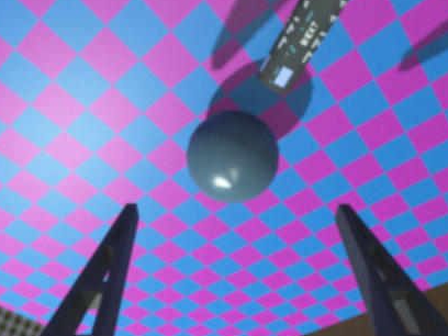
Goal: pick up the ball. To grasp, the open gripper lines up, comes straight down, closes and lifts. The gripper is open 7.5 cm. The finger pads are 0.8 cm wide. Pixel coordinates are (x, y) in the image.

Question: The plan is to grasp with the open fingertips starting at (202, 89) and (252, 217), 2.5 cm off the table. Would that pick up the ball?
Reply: Yes.
